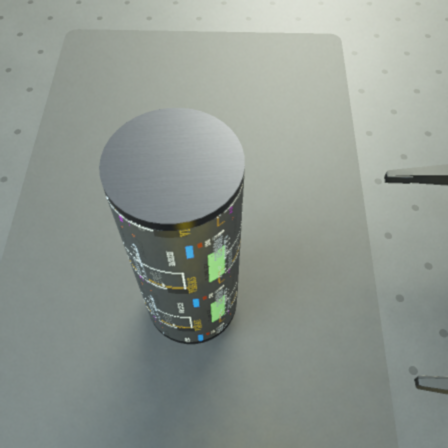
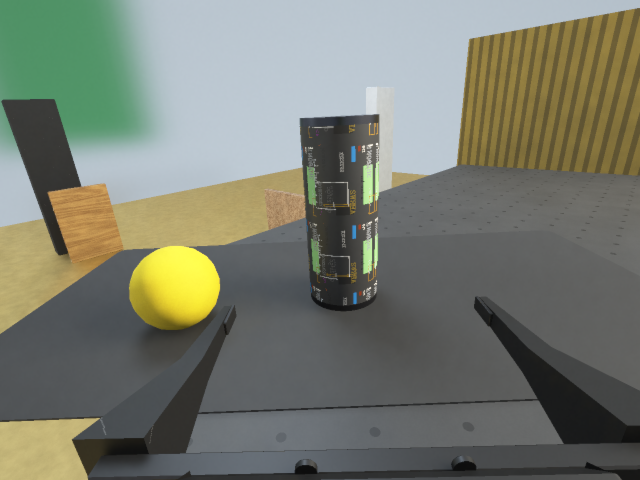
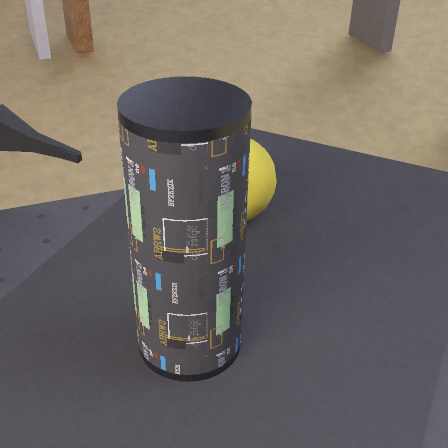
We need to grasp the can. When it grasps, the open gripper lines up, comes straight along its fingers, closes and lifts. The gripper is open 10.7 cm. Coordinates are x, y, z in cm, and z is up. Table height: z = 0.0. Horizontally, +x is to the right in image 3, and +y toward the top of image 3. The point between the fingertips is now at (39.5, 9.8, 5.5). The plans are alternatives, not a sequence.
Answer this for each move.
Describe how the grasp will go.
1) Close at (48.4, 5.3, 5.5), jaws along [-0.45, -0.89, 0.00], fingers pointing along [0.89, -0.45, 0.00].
It's held firmly, and lifts cleanly.
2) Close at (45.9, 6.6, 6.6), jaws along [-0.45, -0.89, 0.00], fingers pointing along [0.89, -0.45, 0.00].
The fingers miss it, and close on air.
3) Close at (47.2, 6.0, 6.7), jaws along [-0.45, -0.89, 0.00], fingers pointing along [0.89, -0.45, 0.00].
It slips out as the fingers close.
